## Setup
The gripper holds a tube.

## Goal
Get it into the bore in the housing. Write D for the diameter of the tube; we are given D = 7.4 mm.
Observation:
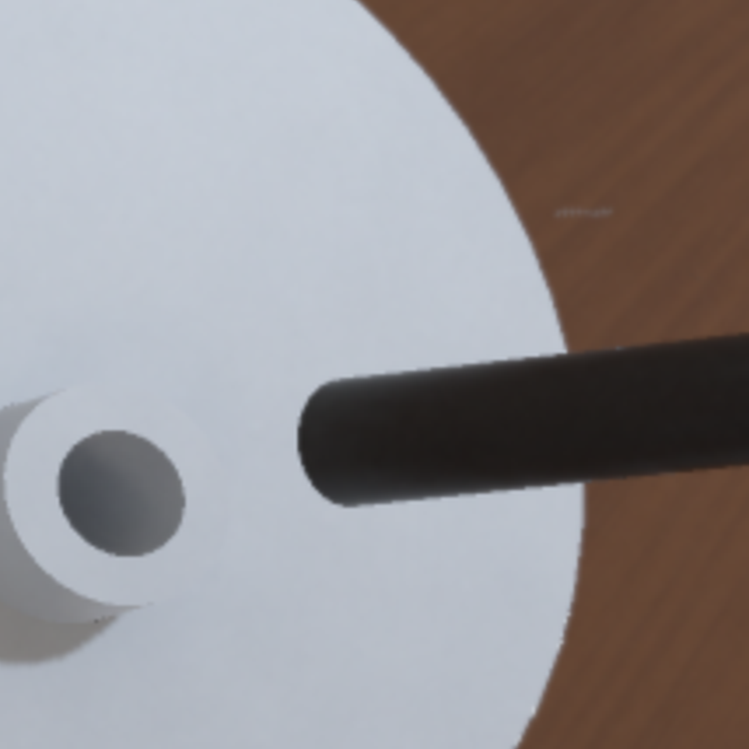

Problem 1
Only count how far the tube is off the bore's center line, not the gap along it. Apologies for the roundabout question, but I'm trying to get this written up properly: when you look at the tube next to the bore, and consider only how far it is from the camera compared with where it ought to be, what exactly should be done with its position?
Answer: Move it closer to the camera

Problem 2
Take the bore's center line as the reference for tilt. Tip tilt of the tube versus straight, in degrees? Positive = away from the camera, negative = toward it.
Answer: -5°

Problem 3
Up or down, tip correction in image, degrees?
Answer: Down 9°

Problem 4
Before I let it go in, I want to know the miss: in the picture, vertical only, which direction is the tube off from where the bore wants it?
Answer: Down

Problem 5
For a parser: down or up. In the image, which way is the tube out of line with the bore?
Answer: down
